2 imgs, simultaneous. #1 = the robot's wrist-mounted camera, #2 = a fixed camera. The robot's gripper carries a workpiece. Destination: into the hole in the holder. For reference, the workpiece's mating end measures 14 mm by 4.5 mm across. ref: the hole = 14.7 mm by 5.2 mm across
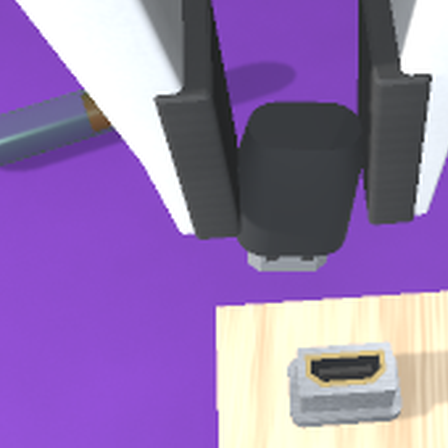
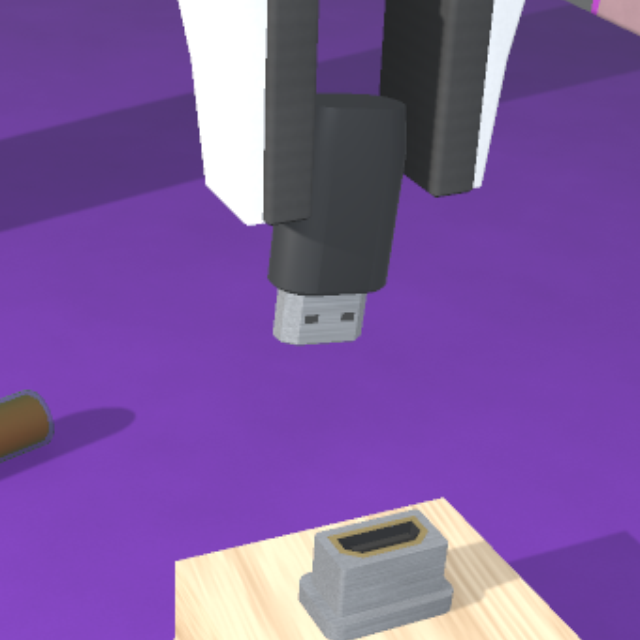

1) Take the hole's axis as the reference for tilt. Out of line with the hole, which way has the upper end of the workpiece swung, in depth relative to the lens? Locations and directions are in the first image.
Away from the lens

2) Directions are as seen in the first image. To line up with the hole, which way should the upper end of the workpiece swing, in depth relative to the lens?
Toward the lens

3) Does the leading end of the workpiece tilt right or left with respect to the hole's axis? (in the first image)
Left

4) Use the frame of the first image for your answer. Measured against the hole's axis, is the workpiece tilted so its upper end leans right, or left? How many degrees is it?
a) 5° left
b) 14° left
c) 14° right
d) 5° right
d

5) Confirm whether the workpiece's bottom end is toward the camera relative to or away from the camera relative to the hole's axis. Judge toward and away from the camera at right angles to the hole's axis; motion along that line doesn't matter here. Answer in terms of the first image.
Away

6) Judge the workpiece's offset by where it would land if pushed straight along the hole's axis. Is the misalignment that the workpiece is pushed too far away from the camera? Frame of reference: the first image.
Yes
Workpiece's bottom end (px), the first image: (287, 261)
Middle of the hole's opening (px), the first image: (345, 368)
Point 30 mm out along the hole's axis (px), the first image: (352, 305)
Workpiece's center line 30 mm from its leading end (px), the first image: (301, 154)
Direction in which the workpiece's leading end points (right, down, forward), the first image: [-0.10, 0.58, 0.81]
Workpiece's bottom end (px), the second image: (319, 338)
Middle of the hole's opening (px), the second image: (381, 538)
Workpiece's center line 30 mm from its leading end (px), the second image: (345, 146)
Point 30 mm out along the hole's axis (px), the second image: (398, 383)
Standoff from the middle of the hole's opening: 37 mm
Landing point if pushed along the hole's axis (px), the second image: (305, 532)
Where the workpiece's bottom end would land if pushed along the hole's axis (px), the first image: (290, 345)
